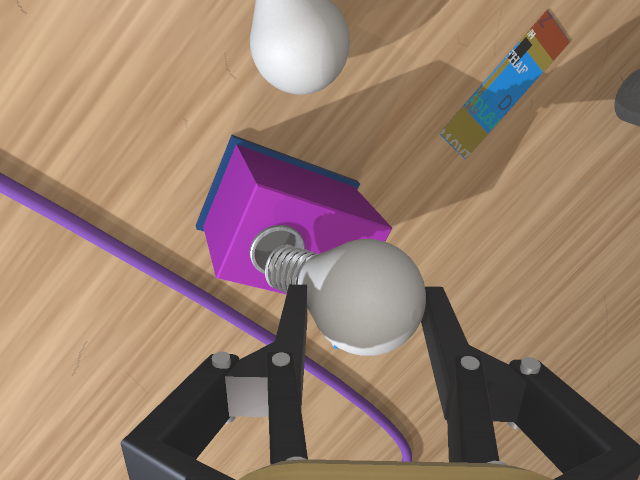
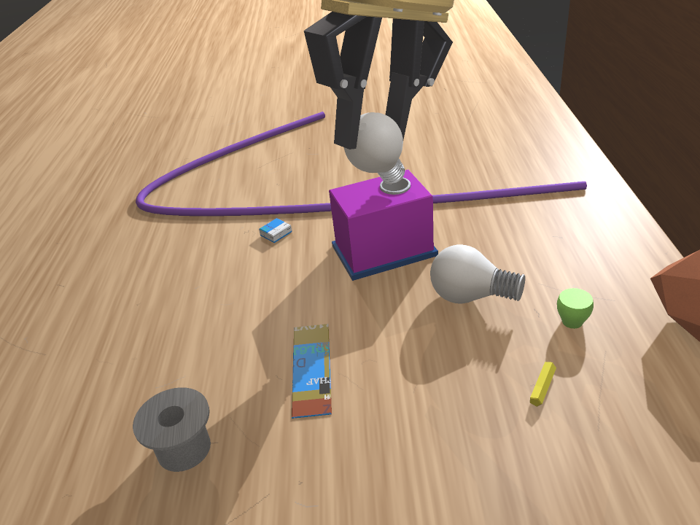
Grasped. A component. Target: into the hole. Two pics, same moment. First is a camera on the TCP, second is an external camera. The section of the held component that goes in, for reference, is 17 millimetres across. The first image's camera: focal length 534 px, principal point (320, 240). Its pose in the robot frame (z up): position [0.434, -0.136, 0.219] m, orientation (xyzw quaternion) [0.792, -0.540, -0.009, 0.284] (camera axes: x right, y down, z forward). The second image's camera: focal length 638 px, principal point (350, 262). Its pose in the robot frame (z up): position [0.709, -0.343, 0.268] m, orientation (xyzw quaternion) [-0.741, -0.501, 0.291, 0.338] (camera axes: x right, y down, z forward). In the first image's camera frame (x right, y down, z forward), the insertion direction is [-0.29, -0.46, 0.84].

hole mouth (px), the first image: (278, 252)
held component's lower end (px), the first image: (280, 266)
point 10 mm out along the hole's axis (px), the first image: (284, 265)
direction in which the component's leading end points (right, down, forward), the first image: [-0.76, -0.22, 0.62]
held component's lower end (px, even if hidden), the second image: (393, 173)
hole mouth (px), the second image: (395, 184)
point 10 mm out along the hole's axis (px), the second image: (394, 171)
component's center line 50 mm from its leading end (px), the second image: (366, 132)
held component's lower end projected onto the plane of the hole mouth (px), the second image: (393, 182)
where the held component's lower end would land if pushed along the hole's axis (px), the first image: (276, 256)
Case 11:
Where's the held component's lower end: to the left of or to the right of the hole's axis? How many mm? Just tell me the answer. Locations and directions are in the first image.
left, 1 mm
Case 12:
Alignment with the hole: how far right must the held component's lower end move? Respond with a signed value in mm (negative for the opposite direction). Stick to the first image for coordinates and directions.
+1
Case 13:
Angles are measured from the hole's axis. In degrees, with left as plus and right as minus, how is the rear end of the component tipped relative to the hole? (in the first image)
-33°
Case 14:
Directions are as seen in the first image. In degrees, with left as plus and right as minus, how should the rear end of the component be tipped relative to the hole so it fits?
+33°
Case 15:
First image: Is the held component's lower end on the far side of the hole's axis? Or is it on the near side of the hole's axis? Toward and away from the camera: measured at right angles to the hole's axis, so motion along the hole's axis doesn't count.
far side
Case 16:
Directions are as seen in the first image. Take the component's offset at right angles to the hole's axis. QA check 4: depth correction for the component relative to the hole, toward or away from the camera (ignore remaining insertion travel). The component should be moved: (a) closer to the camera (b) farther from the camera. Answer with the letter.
a
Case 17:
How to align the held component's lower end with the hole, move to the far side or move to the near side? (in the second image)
near side
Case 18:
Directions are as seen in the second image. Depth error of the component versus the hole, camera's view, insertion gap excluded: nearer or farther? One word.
farther
